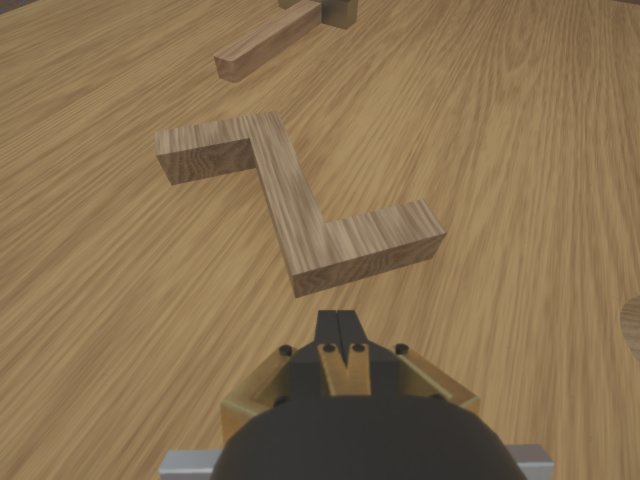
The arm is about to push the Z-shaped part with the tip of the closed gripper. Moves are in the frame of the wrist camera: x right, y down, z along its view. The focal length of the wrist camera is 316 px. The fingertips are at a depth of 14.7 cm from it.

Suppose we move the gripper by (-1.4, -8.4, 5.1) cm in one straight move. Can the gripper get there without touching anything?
No
